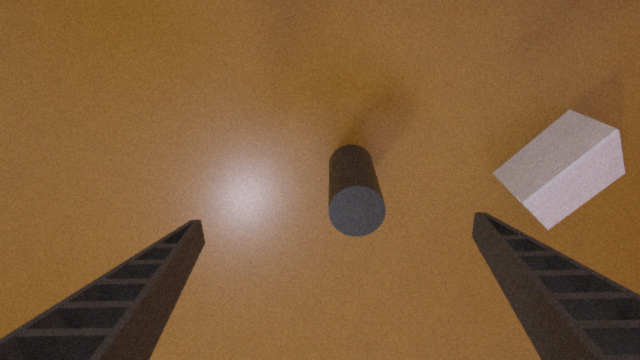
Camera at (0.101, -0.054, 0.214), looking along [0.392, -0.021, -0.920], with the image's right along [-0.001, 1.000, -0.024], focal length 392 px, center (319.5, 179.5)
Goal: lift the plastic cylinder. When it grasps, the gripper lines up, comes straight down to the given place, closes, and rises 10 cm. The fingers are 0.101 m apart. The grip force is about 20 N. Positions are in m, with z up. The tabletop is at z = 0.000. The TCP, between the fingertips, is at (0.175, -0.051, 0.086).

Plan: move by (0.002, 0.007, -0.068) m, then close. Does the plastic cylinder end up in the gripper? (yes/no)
yes

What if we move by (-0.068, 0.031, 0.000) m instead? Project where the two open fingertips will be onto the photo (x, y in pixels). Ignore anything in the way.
(277, 42) and (612, 28)

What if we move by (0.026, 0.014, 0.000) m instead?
(245, 287) and (499, 282)

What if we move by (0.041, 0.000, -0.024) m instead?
(228, 279) and (442, 275)

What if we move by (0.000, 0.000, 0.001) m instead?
(202, 233) and (474, 226)

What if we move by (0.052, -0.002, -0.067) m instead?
(244, 250) and (417, 246)

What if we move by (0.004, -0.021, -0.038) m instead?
(184, 197) and (399, 191)

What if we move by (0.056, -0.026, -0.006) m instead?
(163, 330) and (389, 327)
